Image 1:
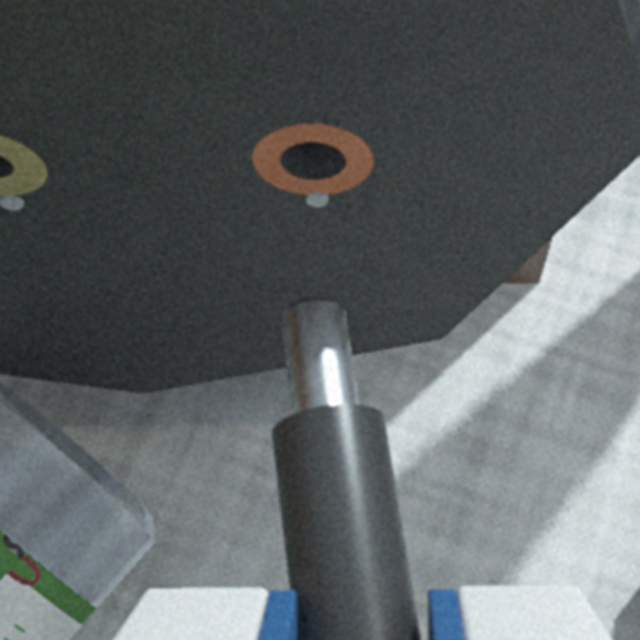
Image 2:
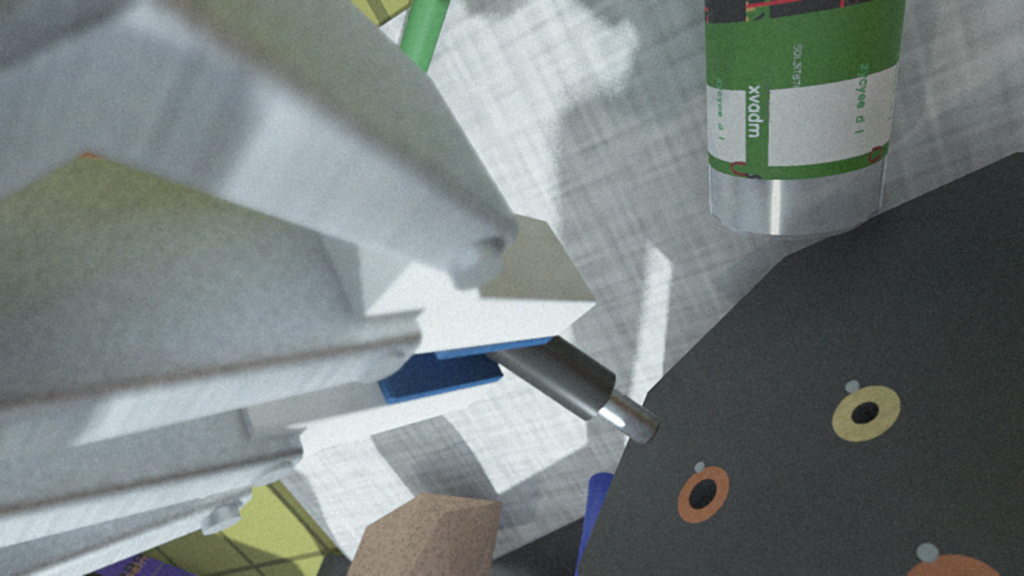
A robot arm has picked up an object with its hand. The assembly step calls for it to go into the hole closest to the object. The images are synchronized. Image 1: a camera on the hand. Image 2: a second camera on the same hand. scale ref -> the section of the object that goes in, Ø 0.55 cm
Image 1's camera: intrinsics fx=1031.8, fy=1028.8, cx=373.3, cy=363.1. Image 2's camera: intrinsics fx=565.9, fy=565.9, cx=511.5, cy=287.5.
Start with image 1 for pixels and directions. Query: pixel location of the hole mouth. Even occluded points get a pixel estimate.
(313, 161)
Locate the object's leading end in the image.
(311, 307)
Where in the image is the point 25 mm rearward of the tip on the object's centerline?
(352, 597)
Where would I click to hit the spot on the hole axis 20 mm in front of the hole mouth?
(308, 370)
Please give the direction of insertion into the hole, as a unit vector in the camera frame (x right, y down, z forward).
[-0.01, -0.91, 0.41]
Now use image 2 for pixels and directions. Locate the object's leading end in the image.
(651, 432)
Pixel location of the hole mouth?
(702, 493)
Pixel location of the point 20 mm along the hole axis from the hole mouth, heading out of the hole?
(617, 419)
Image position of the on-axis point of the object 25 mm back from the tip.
(529, 349)
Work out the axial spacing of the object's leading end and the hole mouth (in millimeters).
12 mm
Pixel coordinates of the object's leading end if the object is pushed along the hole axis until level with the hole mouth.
(702, 476)
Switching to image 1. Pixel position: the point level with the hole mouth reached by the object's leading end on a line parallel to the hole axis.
(314, 184)
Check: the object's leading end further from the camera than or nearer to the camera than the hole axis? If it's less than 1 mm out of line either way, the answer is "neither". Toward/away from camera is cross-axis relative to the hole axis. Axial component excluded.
Further
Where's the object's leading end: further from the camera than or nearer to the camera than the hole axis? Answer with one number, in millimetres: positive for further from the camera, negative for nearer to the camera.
+4
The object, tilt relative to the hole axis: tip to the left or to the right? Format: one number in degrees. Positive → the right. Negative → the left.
-8
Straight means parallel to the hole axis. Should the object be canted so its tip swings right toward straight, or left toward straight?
Right
